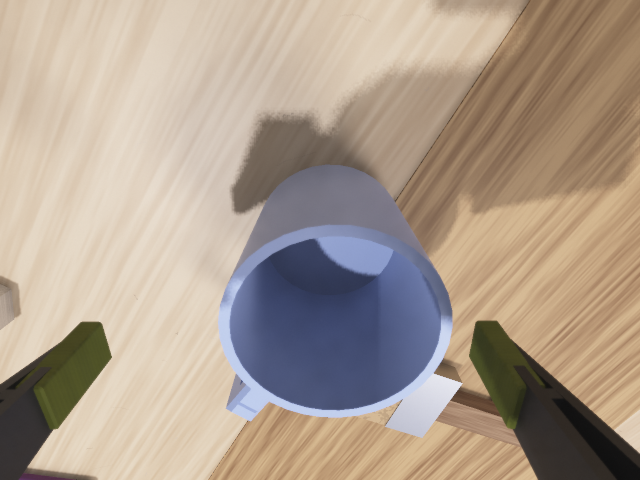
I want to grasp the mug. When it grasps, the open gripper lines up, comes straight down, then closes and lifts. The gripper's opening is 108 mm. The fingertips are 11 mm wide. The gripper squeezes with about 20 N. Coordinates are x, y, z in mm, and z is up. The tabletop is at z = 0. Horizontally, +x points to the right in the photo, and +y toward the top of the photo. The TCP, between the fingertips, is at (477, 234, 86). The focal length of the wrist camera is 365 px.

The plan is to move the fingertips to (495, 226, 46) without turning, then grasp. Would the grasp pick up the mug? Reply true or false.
true
